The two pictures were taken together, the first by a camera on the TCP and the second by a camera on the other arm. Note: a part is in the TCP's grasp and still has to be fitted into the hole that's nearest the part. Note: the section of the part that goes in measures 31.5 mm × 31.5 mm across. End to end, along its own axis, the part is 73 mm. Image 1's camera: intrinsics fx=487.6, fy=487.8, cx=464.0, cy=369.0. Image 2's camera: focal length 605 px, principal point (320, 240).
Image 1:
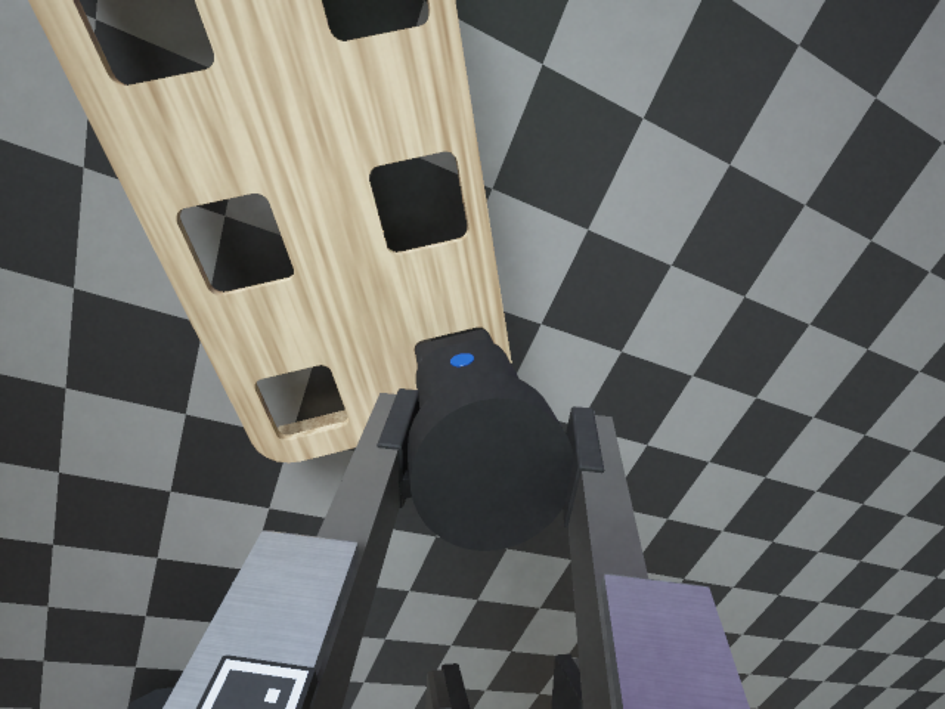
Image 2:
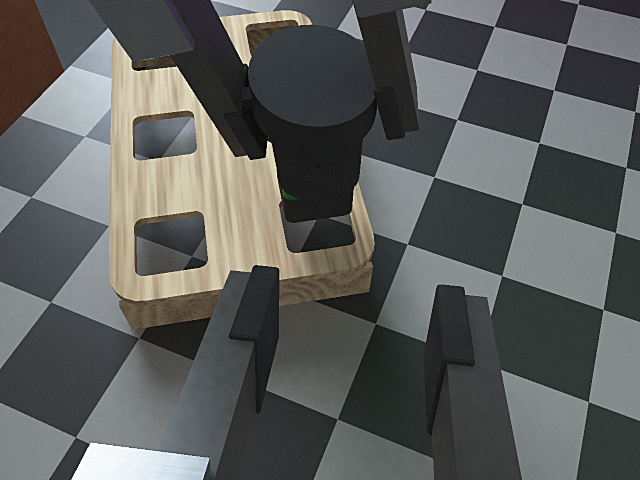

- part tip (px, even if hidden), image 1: (457, 367)
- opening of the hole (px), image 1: (456, 366)
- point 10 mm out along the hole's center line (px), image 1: (460, 376)
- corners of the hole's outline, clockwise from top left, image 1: (412, 342), (486, 324), (497, 388), (428, 405)
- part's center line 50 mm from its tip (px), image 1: (480, 436)
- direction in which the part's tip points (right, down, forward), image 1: [-0.16, -0.46, 0.87]
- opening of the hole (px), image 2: (316, 221)
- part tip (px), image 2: (313, 194)
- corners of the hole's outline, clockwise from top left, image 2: (277, 199), (343, 190), (358, 244), (288, 254)
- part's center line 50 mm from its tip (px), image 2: (313, 116)
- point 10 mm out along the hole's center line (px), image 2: (317, 208)
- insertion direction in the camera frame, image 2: [-0.01, 0.57, 0.82]
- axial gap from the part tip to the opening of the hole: 12.9 mm
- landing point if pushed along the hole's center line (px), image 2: (313, 211)
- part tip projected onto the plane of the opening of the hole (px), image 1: (453, 354)

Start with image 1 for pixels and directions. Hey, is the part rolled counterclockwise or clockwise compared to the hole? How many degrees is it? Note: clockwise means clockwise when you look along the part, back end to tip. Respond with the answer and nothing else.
0°

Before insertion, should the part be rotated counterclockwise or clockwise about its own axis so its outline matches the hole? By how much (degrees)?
0°

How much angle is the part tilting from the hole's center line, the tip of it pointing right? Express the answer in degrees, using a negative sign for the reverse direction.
0

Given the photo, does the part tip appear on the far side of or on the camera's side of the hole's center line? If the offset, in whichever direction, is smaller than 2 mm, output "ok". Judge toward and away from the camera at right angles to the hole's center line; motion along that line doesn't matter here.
camera's side

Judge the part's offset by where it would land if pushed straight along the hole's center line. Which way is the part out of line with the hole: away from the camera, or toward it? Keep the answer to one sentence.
It is out of line toward the camera.

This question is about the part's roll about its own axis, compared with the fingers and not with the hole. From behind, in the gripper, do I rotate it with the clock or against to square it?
with

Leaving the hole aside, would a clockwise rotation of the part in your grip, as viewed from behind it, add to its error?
No

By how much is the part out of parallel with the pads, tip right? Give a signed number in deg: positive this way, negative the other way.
-16
